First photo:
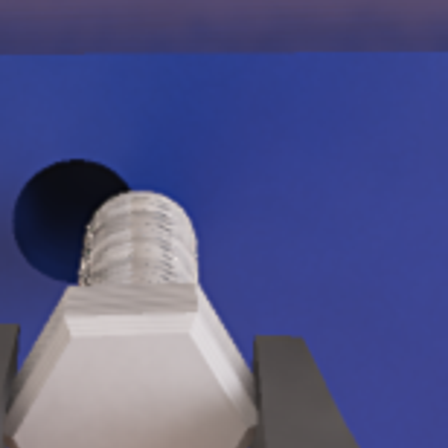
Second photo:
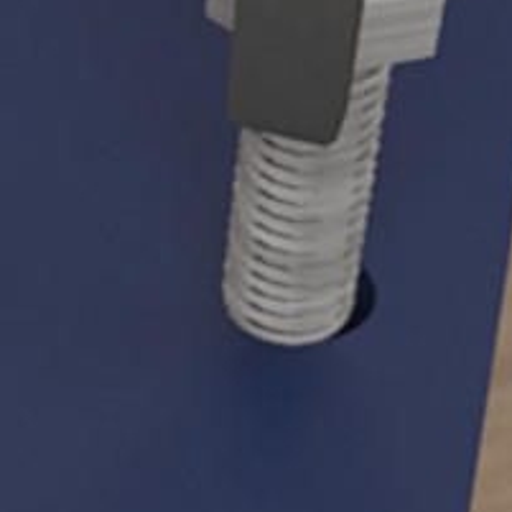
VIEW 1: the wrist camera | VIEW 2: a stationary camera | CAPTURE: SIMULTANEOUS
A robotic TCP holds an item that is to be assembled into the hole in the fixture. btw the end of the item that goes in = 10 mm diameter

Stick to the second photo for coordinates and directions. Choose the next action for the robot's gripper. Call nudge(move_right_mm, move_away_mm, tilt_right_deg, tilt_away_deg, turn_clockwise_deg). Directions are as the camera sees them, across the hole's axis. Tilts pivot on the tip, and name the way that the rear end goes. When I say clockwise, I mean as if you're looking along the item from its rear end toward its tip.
nudge(1.1, 6.0, 0, 3, 0)
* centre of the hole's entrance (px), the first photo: [76, 221]
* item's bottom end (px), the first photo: [140, 243]
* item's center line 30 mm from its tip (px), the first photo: [132, 392]
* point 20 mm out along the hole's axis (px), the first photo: [50, 307]
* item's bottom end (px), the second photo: [286, 300]
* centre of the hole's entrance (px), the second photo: [302, 289]
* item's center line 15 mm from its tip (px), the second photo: [307, 153]
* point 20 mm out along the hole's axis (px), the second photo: [331, 87]
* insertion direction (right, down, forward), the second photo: [-0.05, 0.77, 0.63]
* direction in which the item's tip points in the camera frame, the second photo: [-0.05, 0.74, 0.67]
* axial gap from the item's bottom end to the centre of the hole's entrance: 4 mm
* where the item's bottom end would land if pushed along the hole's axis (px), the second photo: [281, 339]
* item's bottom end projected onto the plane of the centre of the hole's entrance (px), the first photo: [143, 228]
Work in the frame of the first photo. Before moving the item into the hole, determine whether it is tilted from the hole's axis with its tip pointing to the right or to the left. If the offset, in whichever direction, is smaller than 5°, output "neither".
neither
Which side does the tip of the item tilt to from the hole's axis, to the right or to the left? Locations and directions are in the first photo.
left
